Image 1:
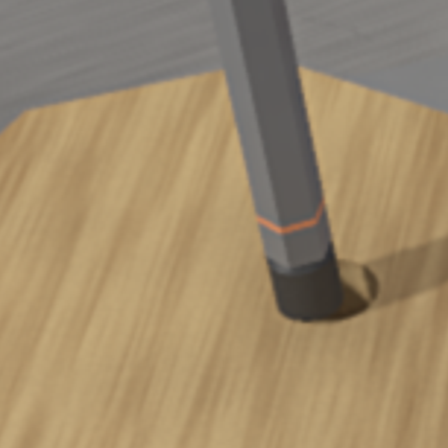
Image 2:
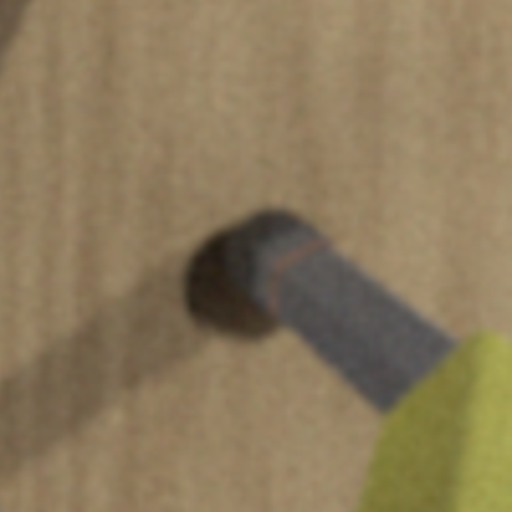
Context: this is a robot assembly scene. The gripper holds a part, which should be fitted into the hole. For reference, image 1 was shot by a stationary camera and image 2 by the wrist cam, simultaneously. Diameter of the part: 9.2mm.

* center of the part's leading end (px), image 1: (311, 304)
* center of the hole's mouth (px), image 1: (333, 290)
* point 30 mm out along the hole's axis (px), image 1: (310, 117)
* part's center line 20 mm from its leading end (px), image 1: (286, 188)
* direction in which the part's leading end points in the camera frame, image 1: [0.16, 0.80, 0.58]
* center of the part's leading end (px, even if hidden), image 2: (268, 250)
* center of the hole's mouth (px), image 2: (243, 284)
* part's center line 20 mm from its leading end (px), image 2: (327, 299)
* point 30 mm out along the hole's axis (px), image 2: (312, 360)
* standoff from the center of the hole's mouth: 0 mm
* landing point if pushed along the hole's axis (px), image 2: (267, 249)
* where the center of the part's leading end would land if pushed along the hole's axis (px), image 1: (311, 306)

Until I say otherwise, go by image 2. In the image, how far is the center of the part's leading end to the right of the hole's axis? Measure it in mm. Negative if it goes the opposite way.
3

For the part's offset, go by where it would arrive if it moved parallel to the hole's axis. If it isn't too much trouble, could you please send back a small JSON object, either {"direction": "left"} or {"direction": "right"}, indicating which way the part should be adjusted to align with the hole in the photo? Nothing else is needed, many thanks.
{"direction": "left"}

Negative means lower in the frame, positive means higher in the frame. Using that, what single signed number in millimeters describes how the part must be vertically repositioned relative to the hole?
-3 mm

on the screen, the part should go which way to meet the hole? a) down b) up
a

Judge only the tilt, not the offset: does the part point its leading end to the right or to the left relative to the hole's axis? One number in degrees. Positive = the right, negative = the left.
-3

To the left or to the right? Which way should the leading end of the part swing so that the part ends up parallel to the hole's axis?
right
